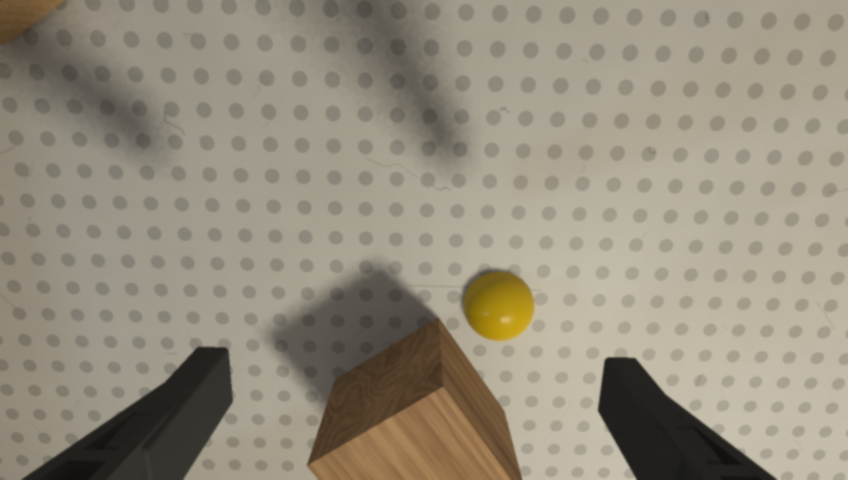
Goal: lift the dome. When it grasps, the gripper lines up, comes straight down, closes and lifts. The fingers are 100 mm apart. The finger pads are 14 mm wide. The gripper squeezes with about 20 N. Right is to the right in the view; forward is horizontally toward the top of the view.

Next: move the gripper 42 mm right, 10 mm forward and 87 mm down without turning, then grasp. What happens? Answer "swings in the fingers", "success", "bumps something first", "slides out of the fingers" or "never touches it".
never touches it

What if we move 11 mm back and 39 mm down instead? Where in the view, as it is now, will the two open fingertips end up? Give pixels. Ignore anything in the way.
(276, 345) and (559, 352)

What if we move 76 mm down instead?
(298, 280) and (538, 286)

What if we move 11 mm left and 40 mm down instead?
(241, 314) and (528, 321)

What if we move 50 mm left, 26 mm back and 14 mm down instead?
(97, 427) and (418, 435)

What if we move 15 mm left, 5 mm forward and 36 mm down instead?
(225, 307) and (521, 315)

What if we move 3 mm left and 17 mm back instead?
(228, 431) and (585, 439)
